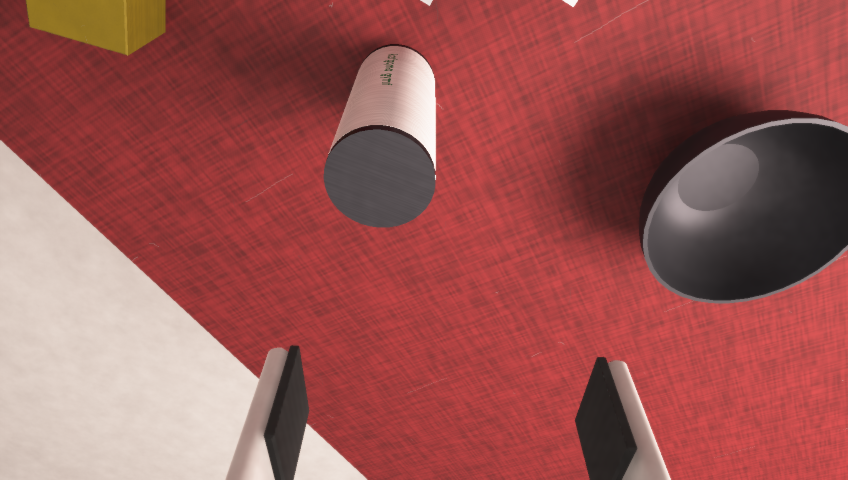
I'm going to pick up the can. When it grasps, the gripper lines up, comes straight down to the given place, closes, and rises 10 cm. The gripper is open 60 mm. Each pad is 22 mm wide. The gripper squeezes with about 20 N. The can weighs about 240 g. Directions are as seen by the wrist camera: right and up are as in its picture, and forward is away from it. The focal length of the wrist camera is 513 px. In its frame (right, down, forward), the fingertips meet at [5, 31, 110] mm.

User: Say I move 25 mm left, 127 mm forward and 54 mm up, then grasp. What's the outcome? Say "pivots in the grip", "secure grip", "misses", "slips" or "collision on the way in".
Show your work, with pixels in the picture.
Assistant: Open fingertips: [315, 187] and [445, 192]
Their height above the table: 141 mm
Way in: clear.
Between the pads: nothing. They close 7 mm short of it.
Answer: misses
